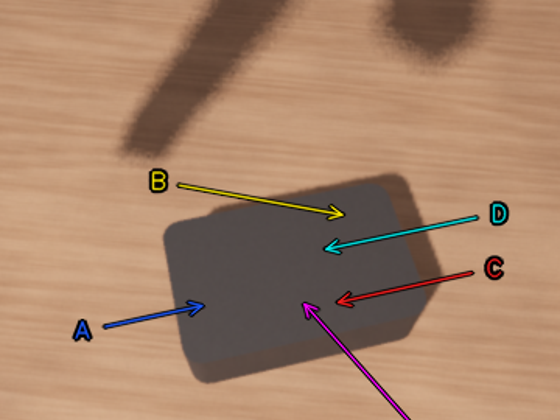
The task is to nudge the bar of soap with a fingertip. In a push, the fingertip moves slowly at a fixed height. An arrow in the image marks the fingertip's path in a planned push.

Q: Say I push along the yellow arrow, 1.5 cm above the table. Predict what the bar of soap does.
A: It slides, and turns clockwise by about 15° (seen from above).
